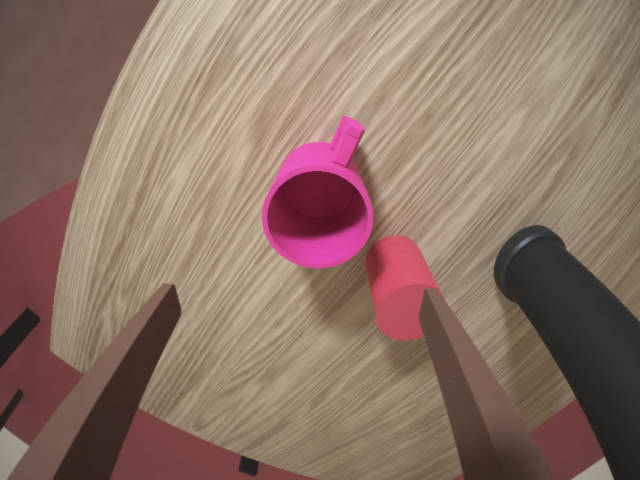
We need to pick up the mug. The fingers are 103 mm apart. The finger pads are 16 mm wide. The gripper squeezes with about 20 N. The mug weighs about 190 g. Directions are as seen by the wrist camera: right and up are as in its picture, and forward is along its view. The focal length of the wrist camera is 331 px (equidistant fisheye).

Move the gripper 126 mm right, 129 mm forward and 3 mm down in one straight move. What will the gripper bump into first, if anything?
The plastic cylinder

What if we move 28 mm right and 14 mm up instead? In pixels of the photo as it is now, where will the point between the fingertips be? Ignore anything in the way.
(366, 269)

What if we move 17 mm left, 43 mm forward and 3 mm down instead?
(270, 293)
